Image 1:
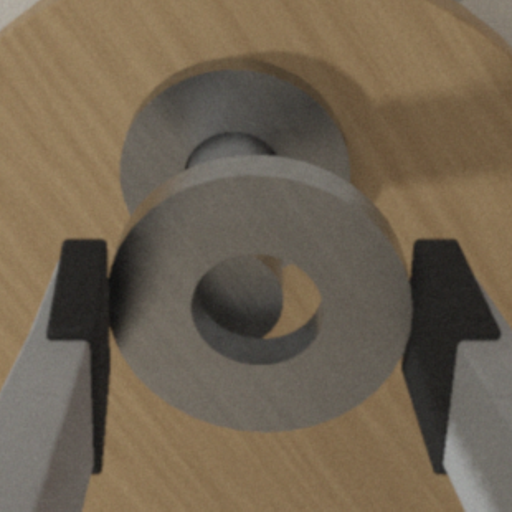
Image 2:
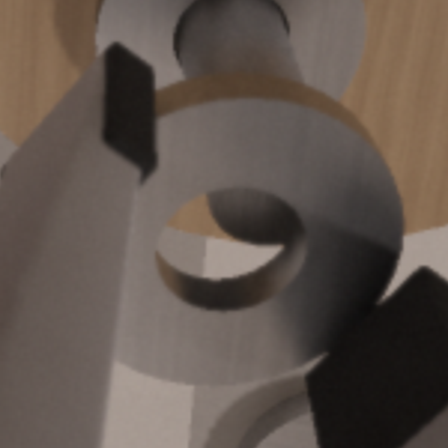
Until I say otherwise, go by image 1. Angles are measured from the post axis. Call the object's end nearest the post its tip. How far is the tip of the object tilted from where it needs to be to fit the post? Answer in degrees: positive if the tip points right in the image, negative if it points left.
+1.9°
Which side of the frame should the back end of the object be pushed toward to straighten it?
Right
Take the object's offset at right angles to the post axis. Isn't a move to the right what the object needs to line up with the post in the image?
No
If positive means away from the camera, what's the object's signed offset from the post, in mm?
-4.6 mm
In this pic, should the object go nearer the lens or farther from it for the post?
Farther
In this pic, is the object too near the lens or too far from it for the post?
Too near
